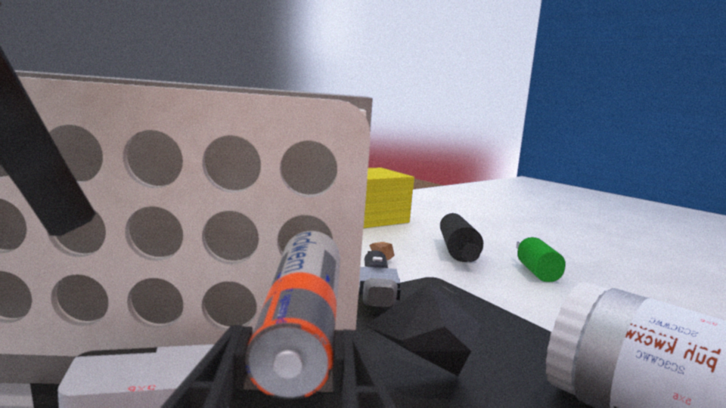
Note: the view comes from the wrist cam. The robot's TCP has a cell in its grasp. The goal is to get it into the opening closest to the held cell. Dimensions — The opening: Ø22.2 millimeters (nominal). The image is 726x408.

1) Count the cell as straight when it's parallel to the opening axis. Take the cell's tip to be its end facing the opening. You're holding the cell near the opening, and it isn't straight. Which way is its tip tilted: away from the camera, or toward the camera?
toward
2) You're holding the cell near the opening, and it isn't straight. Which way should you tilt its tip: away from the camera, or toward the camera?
away
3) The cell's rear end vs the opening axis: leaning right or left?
left
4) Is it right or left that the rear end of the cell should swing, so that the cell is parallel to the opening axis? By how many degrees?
2 degrees right
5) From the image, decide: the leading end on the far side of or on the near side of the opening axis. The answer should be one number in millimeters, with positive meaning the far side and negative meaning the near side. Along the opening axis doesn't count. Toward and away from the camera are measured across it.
1
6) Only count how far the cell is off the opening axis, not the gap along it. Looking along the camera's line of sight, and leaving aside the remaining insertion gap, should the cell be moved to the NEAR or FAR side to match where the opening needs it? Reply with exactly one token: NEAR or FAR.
NEAR
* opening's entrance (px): [305, 241]
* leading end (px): [311, 257]
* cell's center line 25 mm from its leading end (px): [305, 285]
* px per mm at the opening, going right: 2.5
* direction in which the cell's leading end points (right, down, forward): [-0.02, -0.26, 0.97]
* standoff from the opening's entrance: 16 mm
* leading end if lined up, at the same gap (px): [303, 254]
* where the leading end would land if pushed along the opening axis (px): [313, 244]
